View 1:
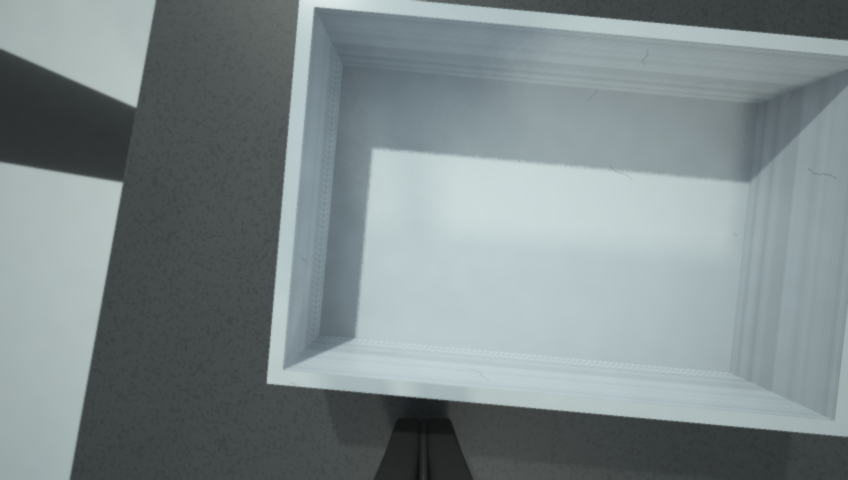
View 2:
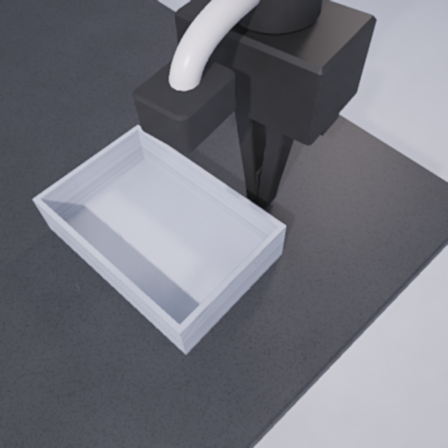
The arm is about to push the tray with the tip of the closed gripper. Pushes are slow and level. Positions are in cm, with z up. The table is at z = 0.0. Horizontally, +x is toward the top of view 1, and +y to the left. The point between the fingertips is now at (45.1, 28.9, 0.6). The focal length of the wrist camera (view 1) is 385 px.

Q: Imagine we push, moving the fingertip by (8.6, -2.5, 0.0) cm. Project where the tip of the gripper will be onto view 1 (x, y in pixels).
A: (493, 199)

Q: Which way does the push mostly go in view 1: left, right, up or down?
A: up

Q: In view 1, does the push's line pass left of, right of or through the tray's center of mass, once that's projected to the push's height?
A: Left of it

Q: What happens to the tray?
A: It slides, and turns clockwise by about 15° (seen from above).

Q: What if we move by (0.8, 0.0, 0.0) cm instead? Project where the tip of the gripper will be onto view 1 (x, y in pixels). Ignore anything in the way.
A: (423, 419)

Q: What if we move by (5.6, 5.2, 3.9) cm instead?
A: (214, 304)
